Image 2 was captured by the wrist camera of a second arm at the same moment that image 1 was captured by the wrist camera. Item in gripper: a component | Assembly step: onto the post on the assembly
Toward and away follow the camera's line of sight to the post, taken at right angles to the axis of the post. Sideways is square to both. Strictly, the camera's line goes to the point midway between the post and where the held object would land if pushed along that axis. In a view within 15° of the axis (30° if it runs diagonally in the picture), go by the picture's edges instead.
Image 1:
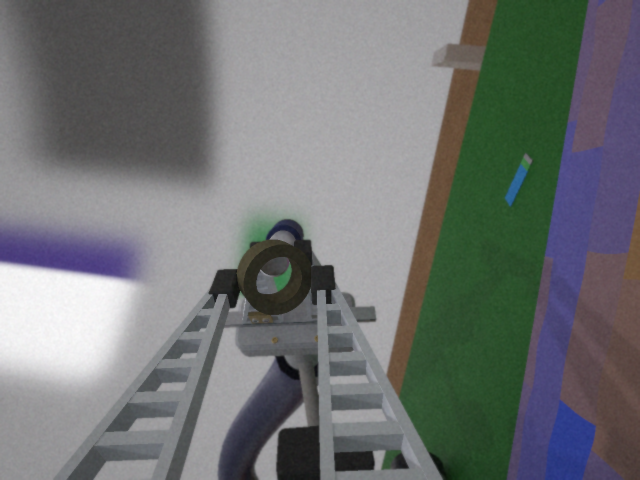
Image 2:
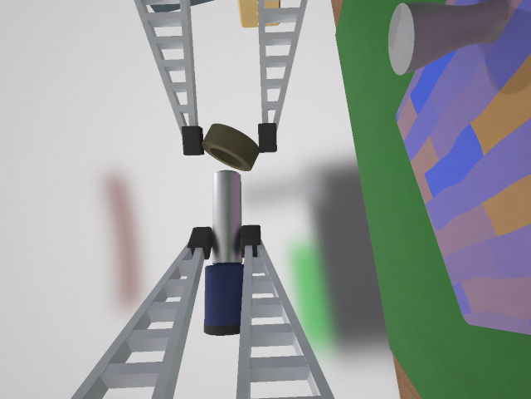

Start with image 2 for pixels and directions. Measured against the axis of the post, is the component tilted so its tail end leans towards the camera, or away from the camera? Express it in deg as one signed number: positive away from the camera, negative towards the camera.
-7
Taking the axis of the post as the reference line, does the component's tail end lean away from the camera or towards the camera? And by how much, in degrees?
towards, 7°
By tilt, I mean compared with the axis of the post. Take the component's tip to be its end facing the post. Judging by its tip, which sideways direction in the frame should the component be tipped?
Right
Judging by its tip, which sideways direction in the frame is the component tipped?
Left
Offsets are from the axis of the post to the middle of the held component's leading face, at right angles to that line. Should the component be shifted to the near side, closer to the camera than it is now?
No
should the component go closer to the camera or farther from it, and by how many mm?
farther from the camera, 2.8 mm
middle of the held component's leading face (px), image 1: (270,272)
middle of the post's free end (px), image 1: (272,261)
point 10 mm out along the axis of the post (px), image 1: (269,267)
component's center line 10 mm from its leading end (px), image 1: (278,279)
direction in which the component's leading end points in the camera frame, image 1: [-0.46, -0.18, 0.87]
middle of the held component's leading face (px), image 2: (226,157)
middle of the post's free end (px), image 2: (227,174)
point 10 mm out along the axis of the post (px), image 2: (226,157)
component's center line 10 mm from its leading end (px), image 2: (234,142)
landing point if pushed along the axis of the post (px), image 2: (226,172)
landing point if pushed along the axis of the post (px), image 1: (273,267)
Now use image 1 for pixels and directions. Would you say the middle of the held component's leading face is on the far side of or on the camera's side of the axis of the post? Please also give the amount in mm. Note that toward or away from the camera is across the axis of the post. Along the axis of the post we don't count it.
far side, 2.4 mm
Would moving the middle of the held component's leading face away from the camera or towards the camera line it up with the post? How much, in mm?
towards, 2.4 mm
